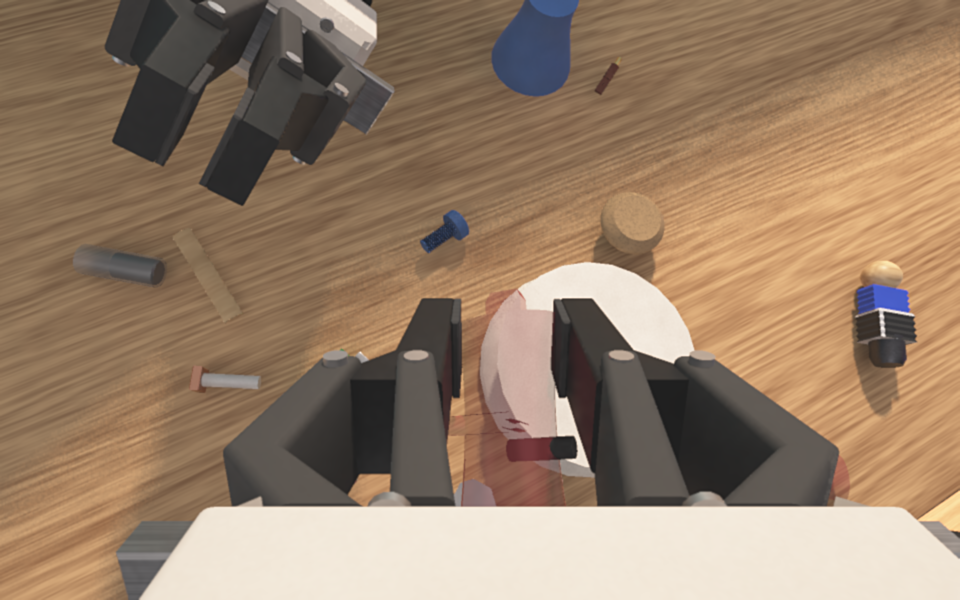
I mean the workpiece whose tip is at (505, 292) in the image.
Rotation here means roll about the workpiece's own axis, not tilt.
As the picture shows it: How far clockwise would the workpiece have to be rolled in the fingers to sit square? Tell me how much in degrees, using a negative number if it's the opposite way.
25
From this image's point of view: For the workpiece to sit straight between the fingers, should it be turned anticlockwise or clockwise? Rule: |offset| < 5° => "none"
clockwise
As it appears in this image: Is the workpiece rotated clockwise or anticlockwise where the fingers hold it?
anticlockwise
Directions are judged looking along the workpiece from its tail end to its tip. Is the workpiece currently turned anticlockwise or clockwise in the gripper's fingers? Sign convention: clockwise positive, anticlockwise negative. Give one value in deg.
-25
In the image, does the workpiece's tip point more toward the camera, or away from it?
away
